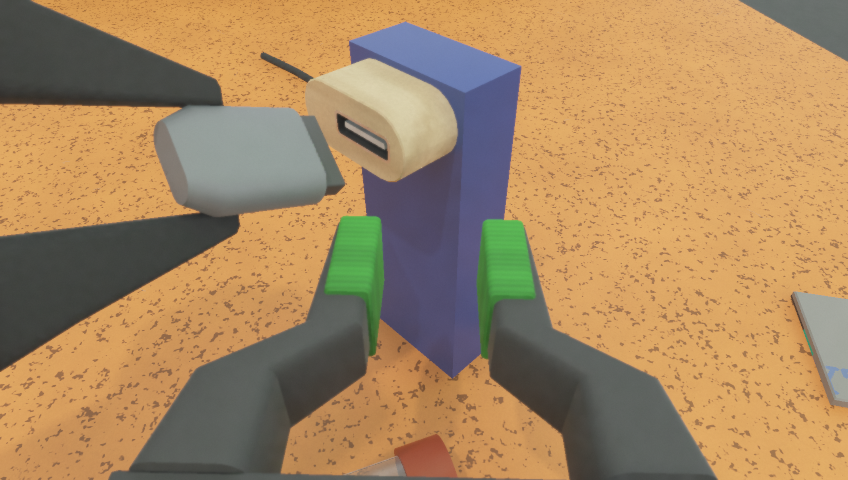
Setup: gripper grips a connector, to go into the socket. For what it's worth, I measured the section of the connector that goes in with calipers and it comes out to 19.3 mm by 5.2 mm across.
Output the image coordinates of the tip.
(325, 154)

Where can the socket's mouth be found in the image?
(361, 136)

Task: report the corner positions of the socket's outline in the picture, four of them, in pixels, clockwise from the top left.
(335, 111), (387, 141), (388, 161), (338, 132)

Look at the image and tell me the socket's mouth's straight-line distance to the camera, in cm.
13.9 cm

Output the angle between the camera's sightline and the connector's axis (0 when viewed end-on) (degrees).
53 deg

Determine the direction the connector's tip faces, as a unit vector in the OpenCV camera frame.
[0.66, -0.16, 0.73]

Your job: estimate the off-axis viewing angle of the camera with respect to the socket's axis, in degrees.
59 deg

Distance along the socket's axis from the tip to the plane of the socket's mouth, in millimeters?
12.2 mm

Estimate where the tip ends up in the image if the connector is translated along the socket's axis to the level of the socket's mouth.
(365, 136)

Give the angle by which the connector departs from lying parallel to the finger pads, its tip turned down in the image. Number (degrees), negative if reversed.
0

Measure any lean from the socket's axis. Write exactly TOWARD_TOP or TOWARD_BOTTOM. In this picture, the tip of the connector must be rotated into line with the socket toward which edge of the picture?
TOWARD_TOP

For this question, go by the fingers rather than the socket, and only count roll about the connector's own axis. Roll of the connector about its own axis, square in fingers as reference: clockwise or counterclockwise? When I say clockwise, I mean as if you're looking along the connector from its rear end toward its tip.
counterclockwise

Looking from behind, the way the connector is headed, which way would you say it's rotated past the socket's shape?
Clockwise.

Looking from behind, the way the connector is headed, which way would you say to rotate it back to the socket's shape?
Counterclockwise.

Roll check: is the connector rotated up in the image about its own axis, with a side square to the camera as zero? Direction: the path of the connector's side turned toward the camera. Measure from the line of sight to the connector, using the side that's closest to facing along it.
yes

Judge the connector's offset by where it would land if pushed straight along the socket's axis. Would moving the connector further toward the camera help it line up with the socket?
No

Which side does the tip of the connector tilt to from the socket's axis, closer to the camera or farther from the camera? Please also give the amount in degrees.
farther, 12 deg
